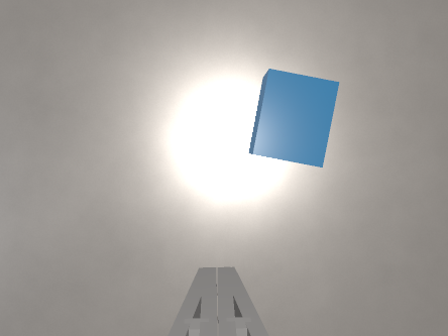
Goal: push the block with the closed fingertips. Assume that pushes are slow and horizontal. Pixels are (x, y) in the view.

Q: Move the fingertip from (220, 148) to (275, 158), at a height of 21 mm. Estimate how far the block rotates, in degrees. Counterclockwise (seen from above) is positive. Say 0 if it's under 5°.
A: 27
